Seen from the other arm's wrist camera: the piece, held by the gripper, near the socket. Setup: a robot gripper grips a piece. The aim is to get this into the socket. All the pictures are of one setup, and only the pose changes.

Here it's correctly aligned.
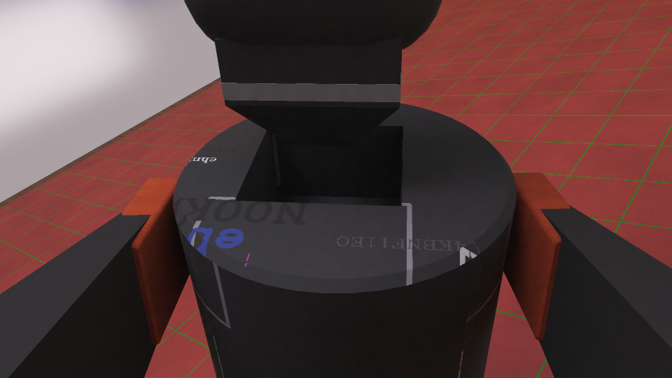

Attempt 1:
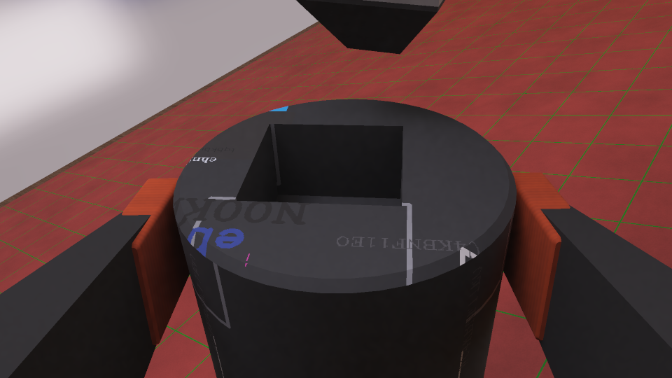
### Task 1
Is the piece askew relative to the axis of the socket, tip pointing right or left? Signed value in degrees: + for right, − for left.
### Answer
-2
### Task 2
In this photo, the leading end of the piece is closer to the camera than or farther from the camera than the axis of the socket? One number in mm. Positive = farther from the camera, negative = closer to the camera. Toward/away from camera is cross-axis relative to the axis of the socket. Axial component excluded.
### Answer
24.8
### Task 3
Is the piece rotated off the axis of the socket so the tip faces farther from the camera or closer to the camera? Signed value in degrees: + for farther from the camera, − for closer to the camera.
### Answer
0
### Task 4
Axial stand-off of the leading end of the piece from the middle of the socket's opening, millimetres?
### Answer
14.8 mm

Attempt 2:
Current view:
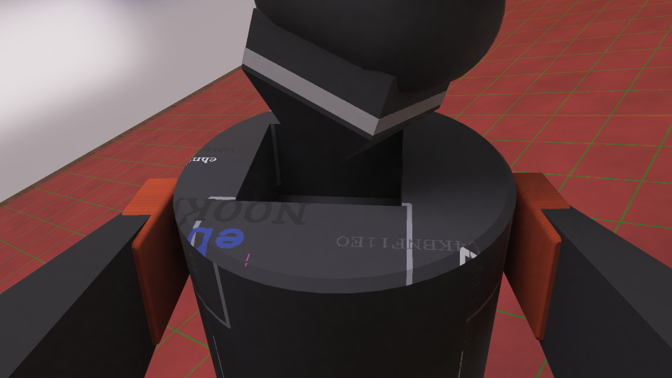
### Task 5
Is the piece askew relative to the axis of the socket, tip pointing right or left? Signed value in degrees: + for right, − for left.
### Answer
-18
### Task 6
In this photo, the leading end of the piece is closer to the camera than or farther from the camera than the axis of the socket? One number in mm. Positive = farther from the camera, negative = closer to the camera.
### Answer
1.9
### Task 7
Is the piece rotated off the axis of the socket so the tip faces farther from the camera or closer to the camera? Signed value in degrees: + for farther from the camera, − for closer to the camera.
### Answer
-2
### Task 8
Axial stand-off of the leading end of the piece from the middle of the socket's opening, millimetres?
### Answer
2.7 mm

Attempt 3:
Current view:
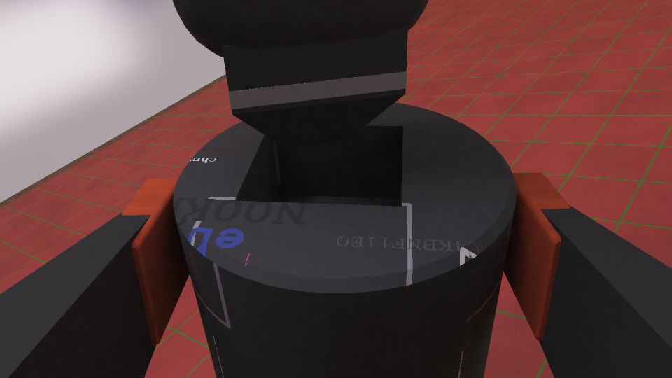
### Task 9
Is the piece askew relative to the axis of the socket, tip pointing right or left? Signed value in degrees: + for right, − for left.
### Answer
0
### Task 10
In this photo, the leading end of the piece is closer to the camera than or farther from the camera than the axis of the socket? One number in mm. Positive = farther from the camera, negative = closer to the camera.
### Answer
0.6
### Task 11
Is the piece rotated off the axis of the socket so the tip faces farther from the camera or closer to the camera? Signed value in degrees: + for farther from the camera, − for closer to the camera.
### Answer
0
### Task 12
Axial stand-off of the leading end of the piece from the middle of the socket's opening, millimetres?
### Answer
6.7 mm

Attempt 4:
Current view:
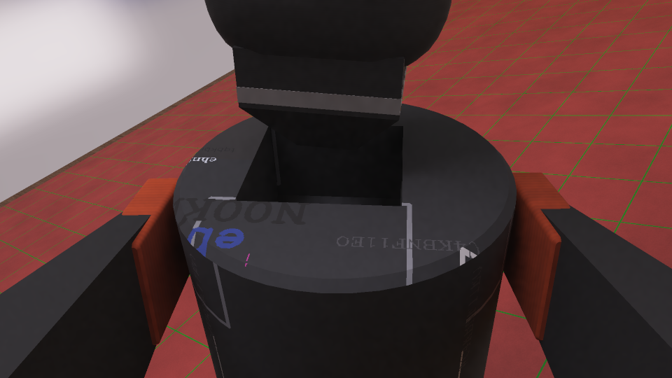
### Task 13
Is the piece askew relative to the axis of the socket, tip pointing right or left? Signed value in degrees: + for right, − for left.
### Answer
-2
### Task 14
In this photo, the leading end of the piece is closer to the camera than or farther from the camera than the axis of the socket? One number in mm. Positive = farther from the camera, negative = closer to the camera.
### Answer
5.9
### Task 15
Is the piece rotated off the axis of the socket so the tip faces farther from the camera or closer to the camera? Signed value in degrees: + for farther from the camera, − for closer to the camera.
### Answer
1
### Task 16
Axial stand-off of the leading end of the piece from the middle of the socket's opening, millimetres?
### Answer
2.7 mm

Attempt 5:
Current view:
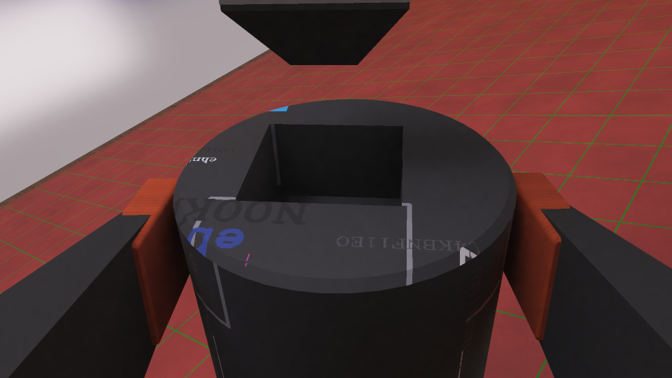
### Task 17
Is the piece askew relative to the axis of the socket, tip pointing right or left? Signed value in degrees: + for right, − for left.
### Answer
0
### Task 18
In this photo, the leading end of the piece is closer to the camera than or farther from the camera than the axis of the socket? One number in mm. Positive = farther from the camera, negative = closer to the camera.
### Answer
2.4
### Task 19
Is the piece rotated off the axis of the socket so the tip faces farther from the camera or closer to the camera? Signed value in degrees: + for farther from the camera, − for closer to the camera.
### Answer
0
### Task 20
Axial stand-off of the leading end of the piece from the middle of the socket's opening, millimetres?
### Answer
20.9 mm
